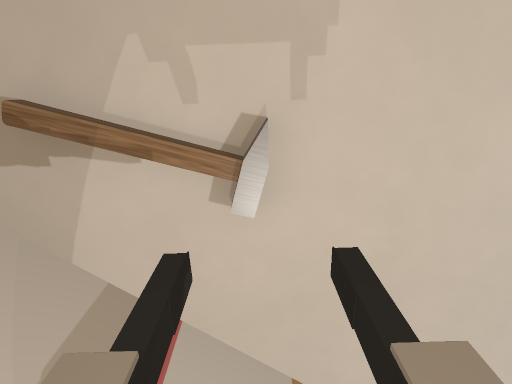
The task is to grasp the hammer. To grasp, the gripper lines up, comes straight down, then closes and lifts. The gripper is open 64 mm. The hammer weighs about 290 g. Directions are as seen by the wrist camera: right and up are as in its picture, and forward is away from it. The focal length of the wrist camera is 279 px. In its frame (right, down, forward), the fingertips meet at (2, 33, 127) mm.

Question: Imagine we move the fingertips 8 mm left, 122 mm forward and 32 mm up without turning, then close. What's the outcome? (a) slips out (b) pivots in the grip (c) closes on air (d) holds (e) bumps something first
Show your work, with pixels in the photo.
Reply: Open fingertips: (213, 193) and (285, 191)
Their height above the table: 11 mm
Way in: clear.
The fingers overlap it by 10 mm from their tips.
Width at the pads: 26 mm
Once gripped, the pads press on it head-on.
Weight: about 290 g
Center of mass: (236, 171), 21 mm horizontally from the middle of where it's gripped
The pads can hold that.
Answer: d

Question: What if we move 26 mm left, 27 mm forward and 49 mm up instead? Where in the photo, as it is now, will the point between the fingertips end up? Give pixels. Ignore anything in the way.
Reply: (213, 162)

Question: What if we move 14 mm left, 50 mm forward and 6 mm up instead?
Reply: (238, 234)

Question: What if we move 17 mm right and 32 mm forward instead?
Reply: (289, 249)

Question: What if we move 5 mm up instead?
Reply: (260, 252)

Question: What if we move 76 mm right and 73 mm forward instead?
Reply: (365, 237)

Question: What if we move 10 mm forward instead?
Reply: (260, 258)
